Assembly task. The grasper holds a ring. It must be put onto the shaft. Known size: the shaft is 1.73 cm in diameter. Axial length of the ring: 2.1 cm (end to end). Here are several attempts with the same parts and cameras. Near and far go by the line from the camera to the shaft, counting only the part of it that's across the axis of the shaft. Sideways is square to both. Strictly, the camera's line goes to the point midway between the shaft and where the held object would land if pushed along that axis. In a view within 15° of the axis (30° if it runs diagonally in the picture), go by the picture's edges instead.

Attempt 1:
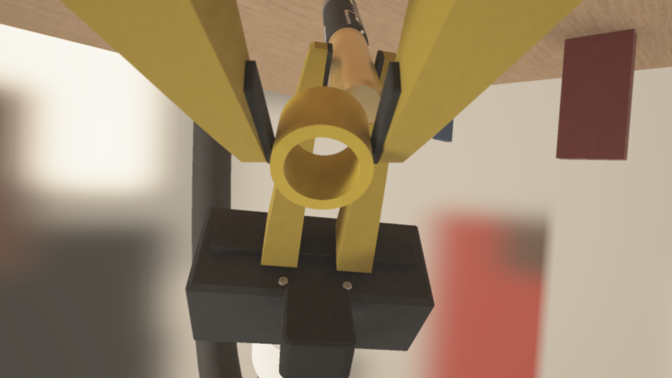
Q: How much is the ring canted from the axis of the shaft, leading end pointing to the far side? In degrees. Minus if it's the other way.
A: -2
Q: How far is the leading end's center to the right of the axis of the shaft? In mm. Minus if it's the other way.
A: -11.4
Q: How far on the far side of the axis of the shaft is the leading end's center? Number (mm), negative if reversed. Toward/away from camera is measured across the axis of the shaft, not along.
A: -3.1

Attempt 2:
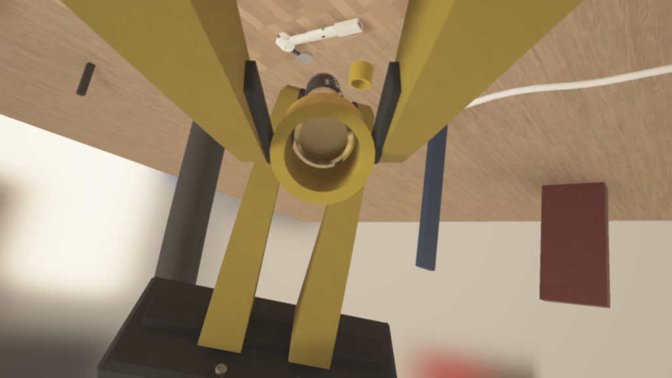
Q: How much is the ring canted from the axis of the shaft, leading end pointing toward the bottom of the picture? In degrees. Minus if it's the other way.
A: 0
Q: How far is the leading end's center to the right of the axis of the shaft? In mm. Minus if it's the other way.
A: -0.2
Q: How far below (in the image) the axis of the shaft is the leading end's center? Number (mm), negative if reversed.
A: -0.4

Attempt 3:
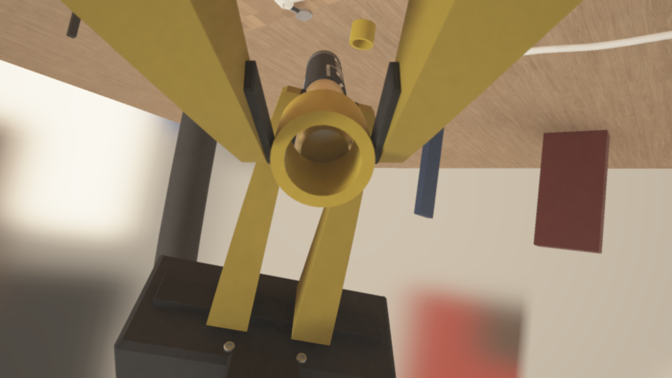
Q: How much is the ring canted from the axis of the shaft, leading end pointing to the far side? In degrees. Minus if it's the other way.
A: 0
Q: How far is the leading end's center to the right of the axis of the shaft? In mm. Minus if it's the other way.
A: -0.6
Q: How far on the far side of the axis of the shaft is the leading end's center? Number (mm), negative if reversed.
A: -6.2

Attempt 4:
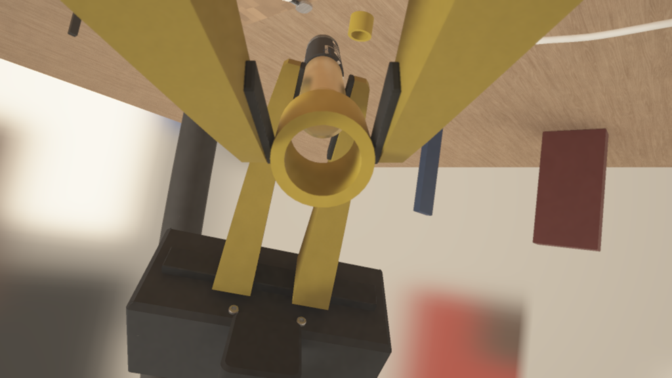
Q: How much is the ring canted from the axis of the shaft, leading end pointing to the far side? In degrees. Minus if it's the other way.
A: 0
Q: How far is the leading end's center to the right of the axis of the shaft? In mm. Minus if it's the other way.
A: 0.0
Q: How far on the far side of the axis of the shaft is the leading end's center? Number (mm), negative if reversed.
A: 0.0

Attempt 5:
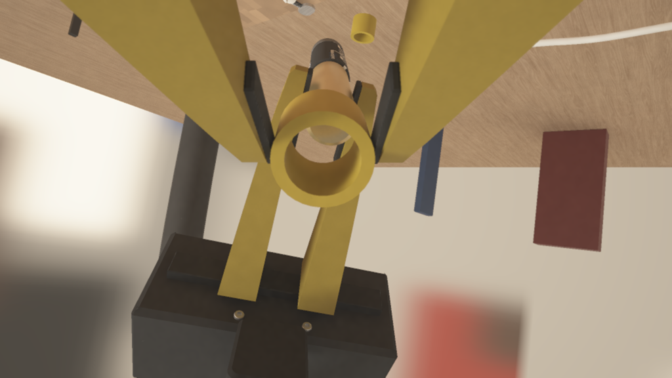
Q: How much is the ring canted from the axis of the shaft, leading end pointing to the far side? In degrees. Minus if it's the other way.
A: 0
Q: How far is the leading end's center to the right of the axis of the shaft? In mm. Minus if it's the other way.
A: -2.7
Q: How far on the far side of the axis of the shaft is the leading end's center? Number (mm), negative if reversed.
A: -2.0

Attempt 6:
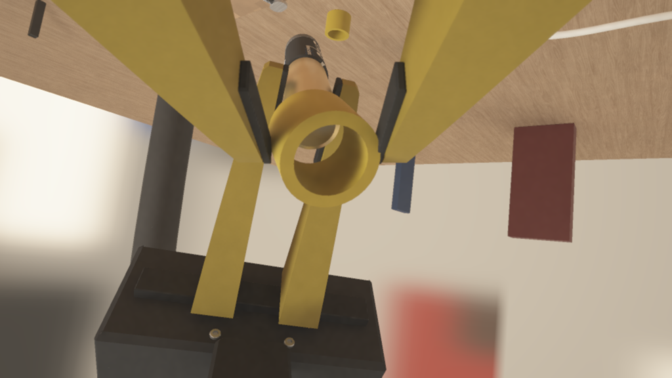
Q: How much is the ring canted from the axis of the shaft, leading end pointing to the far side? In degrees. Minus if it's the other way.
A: -1
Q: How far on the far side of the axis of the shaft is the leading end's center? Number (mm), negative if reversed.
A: 1.8

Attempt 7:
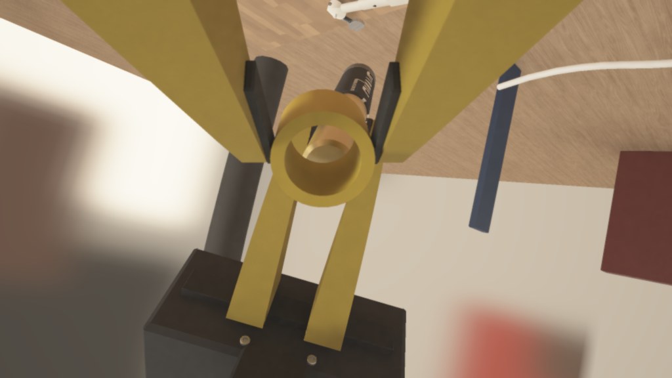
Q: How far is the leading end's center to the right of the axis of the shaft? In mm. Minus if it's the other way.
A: -5.2
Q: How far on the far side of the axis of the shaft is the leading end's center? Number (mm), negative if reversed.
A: -11.5

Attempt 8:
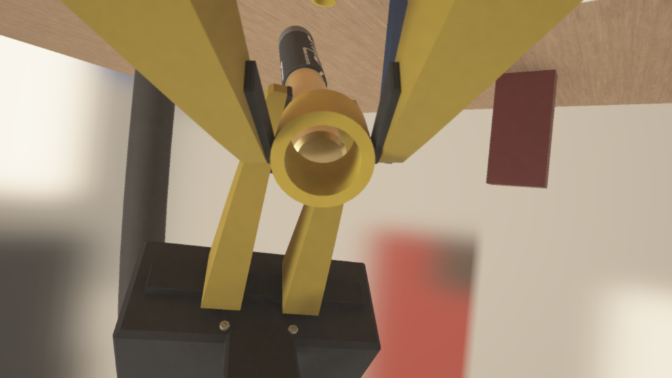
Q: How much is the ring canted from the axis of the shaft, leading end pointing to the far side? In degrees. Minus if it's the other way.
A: 8
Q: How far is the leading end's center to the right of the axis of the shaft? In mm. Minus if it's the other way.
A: 2.6
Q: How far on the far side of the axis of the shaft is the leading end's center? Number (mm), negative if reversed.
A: -10.1
